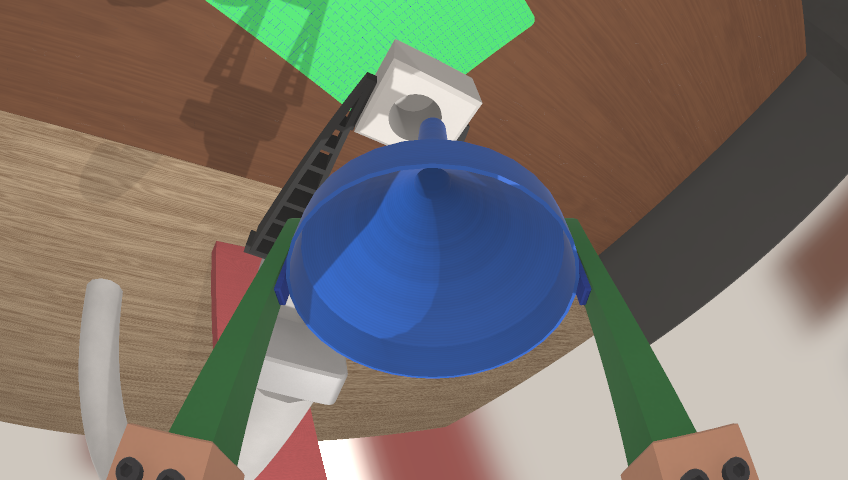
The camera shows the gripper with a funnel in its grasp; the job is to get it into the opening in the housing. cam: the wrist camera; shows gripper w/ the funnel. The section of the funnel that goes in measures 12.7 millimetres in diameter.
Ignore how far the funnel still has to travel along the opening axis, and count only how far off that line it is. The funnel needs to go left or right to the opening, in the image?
Left
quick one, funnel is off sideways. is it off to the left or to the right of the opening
to the right
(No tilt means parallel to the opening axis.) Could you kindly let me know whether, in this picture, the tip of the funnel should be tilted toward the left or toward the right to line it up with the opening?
The tip should be tilted toward the left.
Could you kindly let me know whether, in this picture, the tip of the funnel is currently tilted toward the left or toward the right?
The tip is tilted toward the right.
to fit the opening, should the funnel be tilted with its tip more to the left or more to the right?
left
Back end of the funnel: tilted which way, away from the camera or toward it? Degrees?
Toward the camera, 6°
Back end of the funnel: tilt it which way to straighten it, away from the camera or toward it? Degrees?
Away from the camera, 6°
